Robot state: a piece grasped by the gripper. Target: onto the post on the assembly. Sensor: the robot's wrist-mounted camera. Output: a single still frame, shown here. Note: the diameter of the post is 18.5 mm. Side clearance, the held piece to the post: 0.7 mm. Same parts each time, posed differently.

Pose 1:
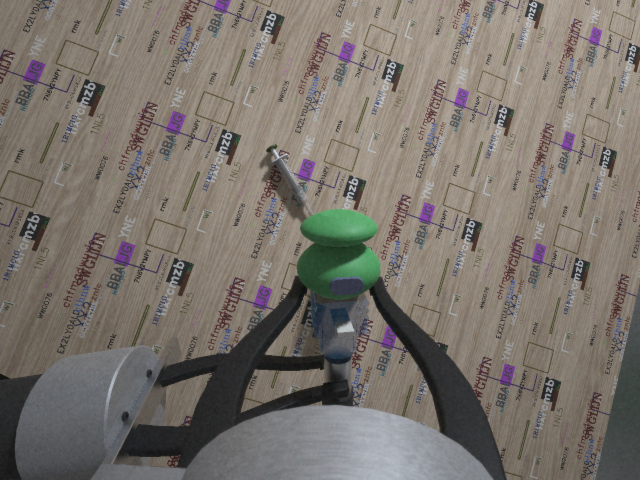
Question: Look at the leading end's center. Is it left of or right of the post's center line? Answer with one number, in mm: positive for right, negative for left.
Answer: 0

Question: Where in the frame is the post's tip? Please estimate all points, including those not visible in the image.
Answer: x=337, y=354

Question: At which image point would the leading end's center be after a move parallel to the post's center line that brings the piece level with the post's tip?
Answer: x=337, y=354

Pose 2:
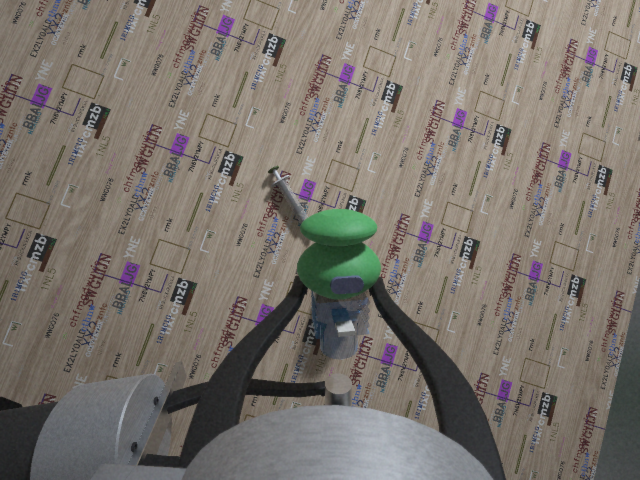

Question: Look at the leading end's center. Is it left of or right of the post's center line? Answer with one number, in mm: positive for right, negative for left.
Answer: 0

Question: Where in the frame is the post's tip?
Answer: x=338, y=383

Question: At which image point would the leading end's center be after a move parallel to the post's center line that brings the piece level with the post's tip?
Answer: x=338, y=383

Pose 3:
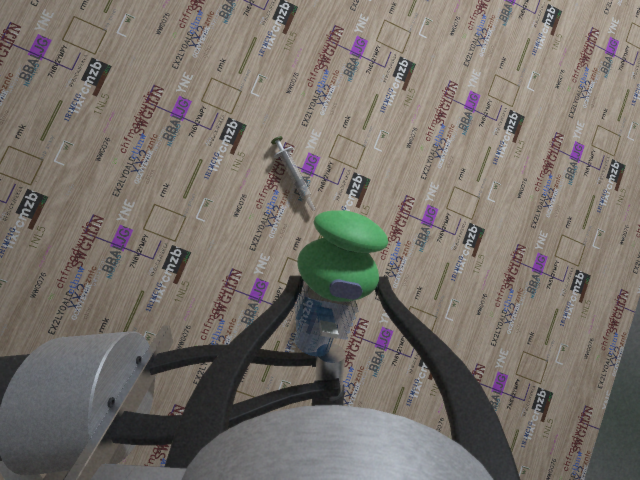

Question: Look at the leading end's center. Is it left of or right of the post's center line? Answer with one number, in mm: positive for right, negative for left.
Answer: -12

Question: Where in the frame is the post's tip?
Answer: x=331, y=352

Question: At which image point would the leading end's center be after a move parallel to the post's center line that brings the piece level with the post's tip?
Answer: x=312, y=348

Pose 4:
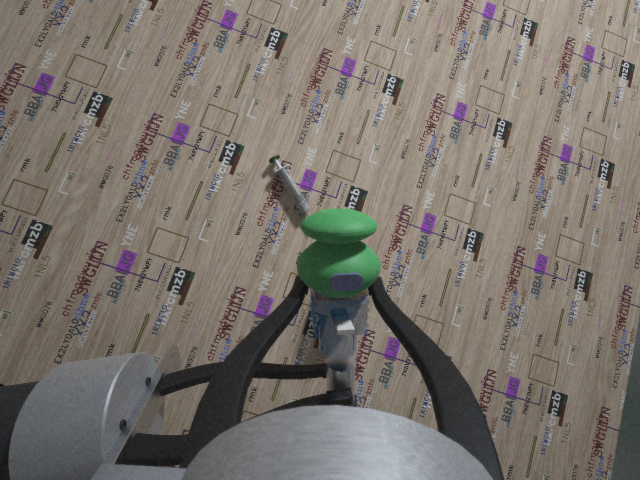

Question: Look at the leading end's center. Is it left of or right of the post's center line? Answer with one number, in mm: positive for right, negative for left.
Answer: -2

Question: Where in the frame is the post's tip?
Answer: x=340, y=361

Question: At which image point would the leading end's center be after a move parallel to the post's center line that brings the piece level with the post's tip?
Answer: x=337, y=360

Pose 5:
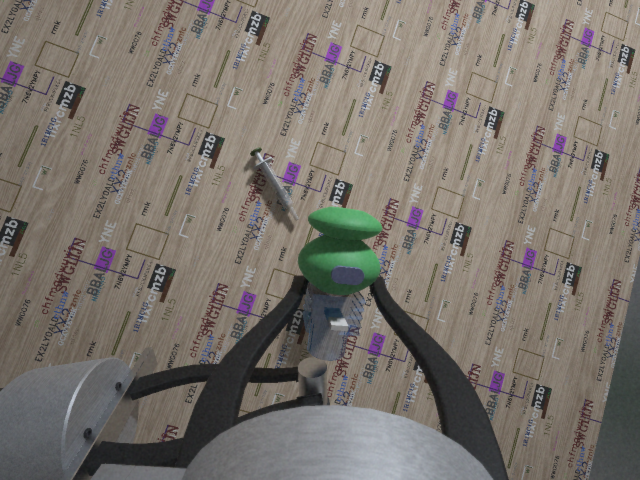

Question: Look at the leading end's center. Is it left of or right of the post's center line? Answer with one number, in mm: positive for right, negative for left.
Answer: 9

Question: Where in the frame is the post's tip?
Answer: x=312, y=367

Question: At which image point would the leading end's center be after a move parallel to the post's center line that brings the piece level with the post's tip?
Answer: x=325, y=365

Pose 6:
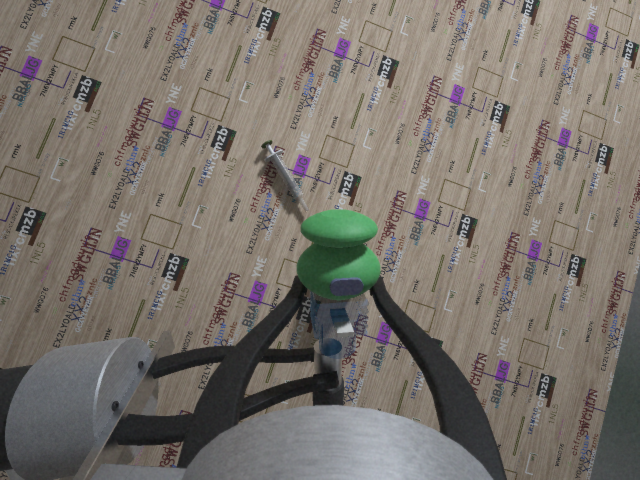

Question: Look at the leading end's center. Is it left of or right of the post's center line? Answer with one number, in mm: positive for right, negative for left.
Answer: 6

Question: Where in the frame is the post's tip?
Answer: x=327, y=346

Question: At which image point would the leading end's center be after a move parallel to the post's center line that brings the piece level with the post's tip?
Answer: x=337, y=348

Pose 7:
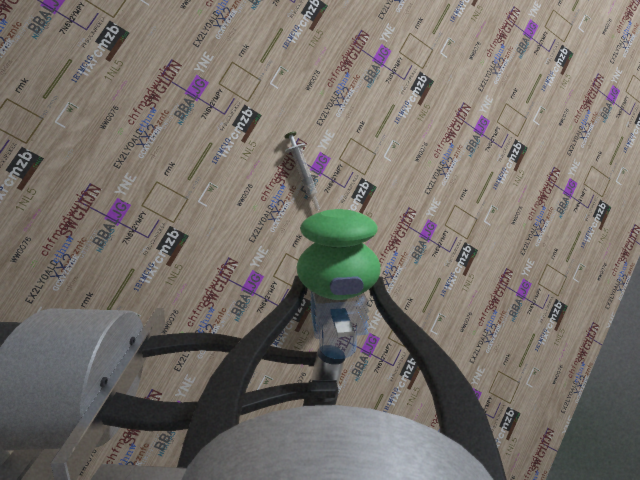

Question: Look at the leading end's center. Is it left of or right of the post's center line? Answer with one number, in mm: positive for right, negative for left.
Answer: 3

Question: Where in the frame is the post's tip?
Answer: x=331, y=354

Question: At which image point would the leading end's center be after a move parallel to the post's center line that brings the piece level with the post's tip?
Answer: x=336, y=353

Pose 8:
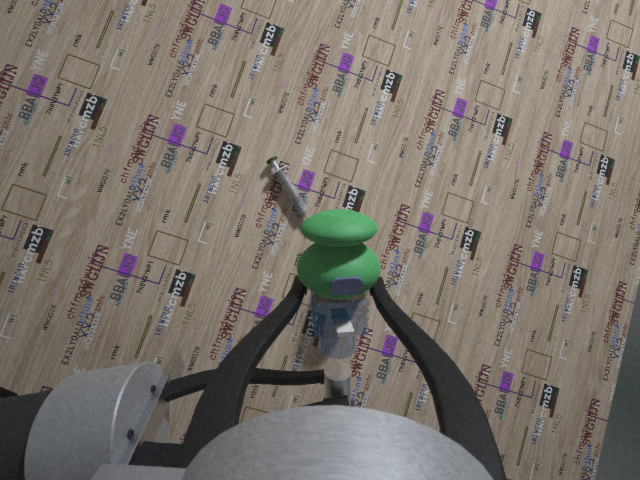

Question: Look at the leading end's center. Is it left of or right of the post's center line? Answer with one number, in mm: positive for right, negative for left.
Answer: 0

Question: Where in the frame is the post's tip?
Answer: x=337, y=370

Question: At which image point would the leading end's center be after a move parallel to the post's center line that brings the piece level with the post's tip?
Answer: x=337, y=370
